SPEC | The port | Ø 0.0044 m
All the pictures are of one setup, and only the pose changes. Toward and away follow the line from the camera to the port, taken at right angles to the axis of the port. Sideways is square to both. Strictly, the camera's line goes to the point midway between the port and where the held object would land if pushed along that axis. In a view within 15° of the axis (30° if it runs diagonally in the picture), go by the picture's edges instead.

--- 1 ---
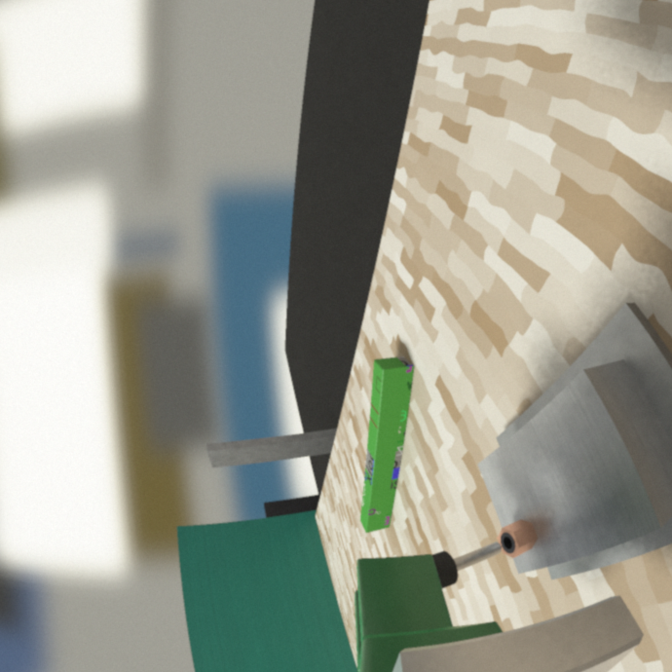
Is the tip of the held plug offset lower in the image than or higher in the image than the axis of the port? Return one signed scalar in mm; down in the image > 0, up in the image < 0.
0.0
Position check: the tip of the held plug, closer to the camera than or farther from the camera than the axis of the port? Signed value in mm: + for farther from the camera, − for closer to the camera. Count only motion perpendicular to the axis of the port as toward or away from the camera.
0.0
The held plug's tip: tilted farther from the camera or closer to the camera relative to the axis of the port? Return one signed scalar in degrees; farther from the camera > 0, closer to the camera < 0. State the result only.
0
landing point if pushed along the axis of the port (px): [507, 542]
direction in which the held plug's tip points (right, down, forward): [0.96, -0.08, 0.26]
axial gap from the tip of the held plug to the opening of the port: 3.6 mm

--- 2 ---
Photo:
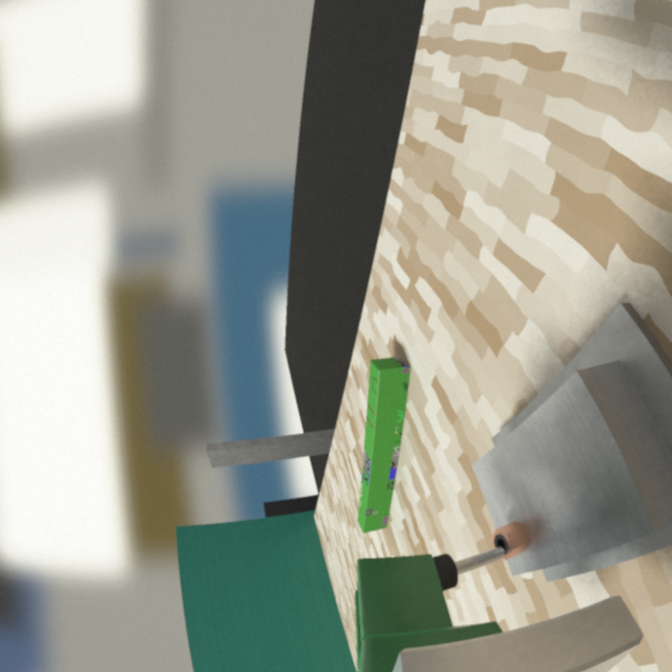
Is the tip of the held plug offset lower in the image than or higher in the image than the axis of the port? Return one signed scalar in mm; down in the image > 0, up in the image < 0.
2.3
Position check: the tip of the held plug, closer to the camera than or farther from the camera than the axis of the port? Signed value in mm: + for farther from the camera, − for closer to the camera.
-1.6
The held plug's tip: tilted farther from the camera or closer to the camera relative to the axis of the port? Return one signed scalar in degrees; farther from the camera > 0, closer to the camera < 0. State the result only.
-2
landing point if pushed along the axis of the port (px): [506, 550]
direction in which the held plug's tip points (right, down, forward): [0.98, -0.06, 0.20]
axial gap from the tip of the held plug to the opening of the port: 1.6 mm

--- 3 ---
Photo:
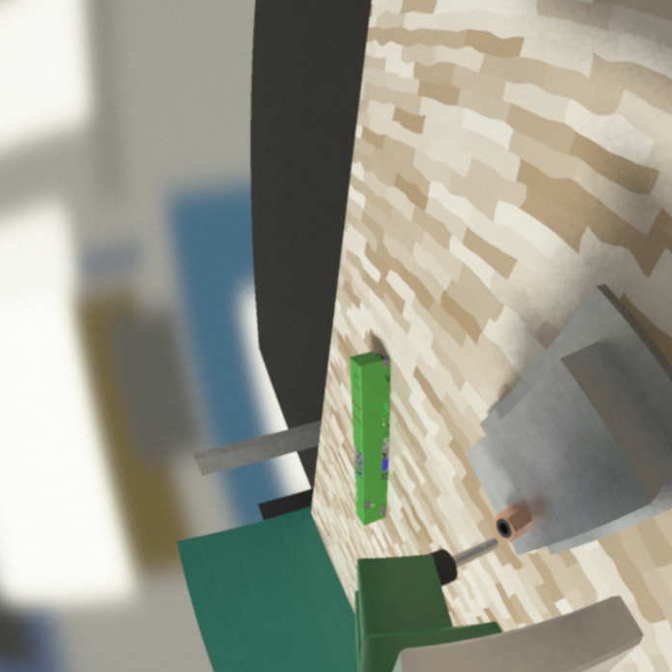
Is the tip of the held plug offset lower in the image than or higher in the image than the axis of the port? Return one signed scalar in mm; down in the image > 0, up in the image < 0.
2.5
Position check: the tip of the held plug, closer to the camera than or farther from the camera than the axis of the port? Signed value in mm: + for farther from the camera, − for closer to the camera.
-1.3
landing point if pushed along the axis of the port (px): [509, 533]
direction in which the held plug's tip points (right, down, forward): [0.94, -0.10, 0.31]
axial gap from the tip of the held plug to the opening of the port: 6.0 mm

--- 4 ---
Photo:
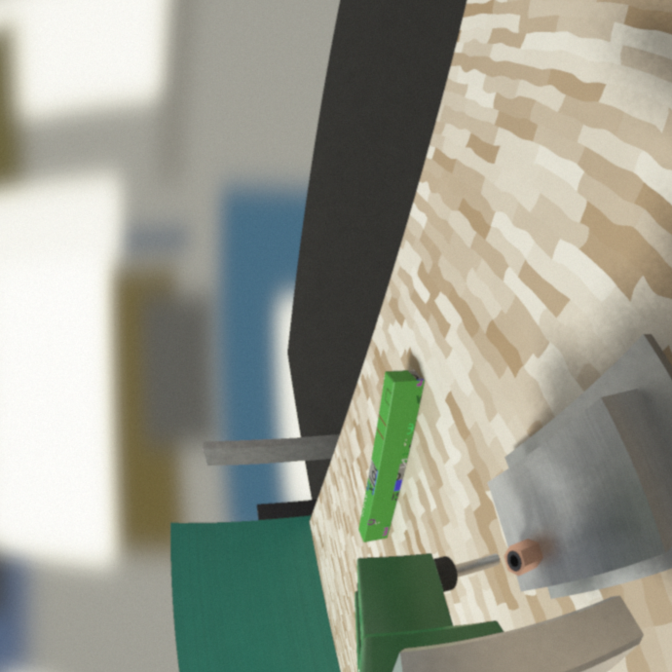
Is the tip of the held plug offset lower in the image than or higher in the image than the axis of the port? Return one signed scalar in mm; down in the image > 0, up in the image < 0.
-2.7
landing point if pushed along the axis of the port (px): [512, 552]
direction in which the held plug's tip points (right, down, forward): [0.97, 0.05, 0.25]
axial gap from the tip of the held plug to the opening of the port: 6.2 mm

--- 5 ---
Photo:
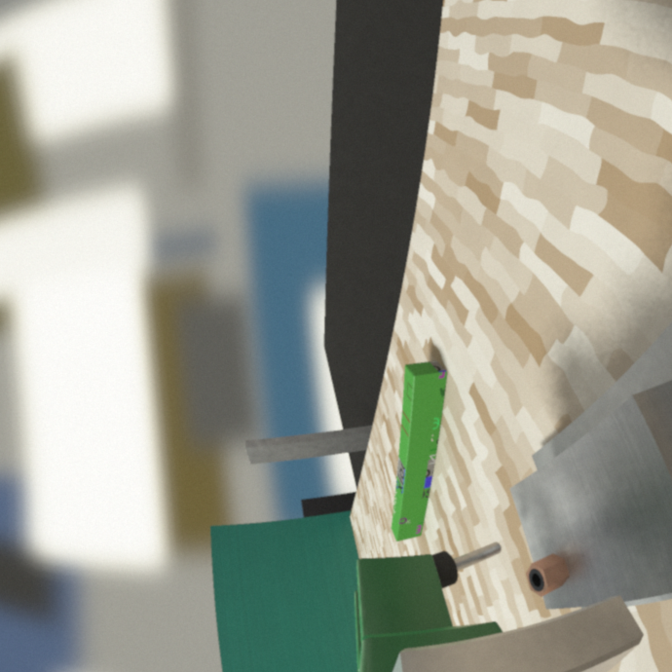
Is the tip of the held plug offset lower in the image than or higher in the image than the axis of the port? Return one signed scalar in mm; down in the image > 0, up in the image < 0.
-14.1
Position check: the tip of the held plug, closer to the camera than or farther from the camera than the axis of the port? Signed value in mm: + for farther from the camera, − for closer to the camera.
8.9
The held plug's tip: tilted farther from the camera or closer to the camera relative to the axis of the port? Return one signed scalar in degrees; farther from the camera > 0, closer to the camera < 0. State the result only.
5
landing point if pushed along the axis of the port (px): [507, 543]
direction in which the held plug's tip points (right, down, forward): [0.96, -0.08, 0.26]
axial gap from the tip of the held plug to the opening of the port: 3.1 mm

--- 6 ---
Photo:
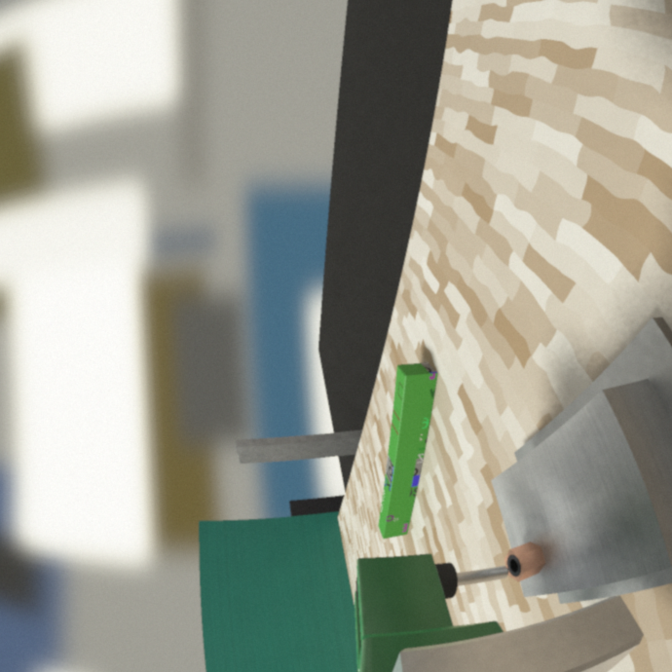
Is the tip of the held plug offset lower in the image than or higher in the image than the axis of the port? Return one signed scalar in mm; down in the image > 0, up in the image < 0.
0.9
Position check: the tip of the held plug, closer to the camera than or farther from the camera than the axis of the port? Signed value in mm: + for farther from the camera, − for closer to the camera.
1.3
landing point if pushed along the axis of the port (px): [512, 569]
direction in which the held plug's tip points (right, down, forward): [0.99, 0.07, 0.07]
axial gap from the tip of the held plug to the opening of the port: 2.3 mm
